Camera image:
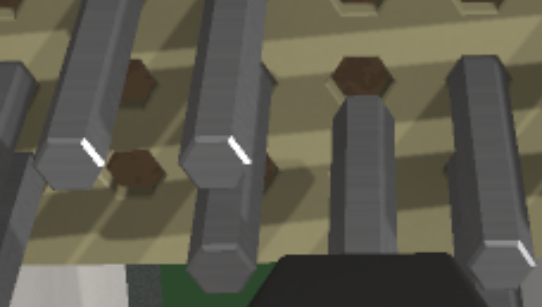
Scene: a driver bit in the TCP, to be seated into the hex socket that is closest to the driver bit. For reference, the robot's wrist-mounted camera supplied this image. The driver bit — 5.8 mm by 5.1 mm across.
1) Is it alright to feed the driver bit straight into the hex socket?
Yes. It's lined up and straight, so push it straight in.
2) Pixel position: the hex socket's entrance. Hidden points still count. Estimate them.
(360, 82)
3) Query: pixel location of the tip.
(363, 116)
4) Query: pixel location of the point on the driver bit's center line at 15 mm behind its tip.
(362, 211)
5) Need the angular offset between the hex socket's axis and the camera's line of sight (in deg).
32 degrees
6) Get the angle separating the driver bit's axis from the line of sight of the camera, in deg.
33 degrees
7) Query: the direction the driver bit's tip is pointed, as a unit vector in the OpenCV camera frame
[-0.01, -0.47, 0.88]
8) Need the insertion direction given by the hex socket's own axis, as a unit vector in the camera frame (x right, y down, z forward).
[-0.02, -0.47, 0.88]
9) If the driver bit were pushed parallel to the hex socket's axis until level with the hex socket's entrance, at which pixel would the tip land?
(363, 83)
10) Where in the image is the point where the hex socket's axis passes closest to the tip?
(360, 116)
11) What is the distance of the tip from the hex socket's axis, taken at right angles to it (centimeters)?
0.03 cm
